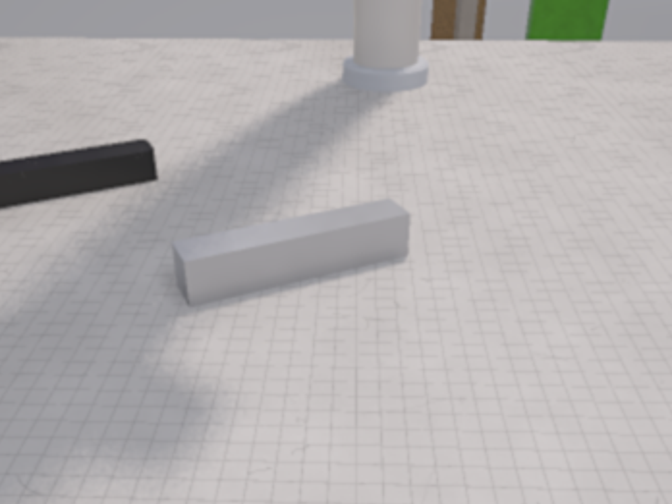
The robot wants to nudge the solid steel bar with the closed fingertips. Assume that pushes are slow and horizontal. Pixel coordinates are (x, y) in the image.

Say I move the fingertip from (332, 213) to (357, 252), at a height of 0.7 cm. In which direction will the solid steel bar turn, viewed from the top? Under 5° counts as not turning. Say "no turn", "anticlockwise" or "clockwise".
clockwise
